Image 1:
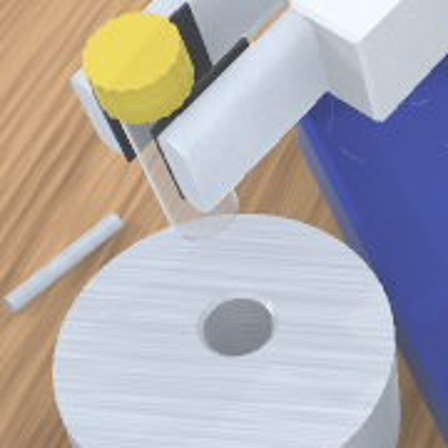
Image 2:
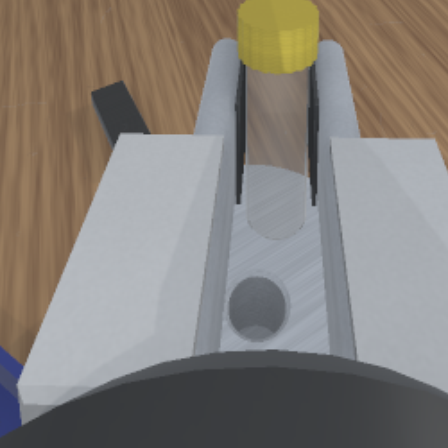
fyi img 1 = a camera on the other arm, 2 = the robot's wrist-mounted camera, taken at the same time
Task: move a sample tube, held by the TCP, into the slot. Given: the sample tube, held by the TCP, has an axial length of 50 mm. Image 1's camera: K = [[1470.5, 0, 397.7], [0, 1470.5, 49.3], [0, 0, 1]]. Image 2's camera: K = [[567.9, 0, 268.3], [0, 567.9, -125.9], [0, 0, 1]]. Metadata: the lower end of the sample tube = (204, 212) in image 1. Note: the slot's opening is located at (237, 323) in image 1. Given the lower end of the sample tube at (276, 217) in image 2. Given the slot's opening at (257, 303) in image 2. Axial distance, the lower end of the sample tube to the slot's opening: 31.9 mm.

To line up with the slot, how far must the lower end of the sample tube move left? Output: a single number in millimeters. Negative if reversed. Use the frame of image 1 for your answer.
-2.0
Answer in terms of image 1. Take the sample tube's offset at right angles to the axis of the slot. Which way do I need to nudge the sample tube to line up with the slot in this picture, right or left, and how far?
Right, 2.0 mm
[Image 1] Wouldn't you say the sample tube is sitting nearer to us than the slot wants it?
No
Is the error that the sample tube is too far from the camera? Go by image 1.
Yes
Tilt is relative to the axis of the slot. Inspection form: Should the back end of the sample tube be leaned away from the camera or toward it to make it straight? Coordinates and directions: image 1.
The back end should be leaned 7° away from the camera.
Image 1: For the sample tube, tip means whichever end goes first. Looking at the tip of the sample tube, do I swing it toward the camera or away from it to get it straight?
Toward
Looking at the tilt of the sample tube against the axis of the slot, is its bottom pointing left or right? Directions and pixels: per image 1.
right
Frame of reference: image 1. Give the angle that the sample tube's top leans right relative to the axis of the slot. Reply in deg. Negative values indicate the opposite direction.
-7
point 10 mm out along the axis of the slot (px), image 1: (231, 293)
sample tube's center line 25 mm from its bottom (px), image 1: (171, 138)
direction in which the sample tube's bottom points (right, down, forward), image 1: [0.14, 0.61, 0.78]
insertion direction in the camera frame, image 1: [0.04, 0.73, 0.68]
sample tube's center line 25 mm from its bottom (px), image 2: (277, 119)
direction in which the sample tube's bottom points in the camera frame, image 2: [-0.01, 0.97, 0.23]
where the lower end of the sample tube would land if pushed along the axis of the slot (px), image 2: (271, 304)
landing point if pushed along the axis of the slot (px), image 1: (225, 313)
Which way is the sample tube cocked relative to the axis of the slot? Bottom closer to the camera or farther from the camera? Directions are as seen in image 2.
closer
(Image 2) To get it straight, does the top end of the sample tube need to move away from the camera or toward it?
Toward
